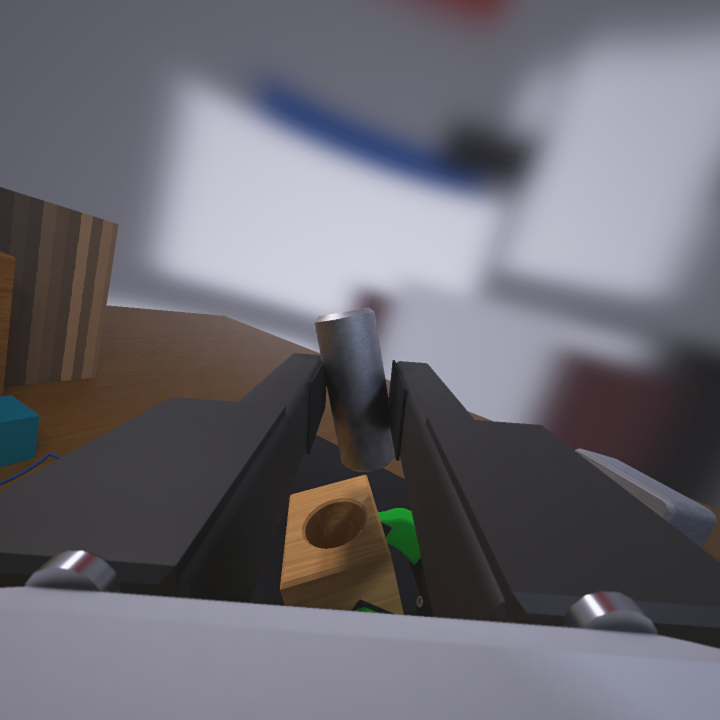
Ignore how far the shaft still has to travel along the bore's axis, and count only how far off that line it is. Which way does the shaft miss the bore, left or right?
right
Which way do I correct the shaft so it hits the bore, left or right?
left
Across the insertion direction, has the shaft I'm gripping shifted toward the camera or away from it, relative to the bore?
It has shifted away from the camera.
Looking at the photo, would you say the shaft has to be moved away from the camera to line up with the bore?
No
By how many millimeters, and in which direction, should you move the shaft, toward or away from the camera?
7.7 mm toward the camera
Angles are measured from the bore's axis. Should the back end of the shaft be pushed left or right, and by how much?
Left, 2°
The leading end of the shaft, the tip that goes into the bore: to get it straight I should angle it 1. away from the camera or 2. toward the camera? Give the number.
1
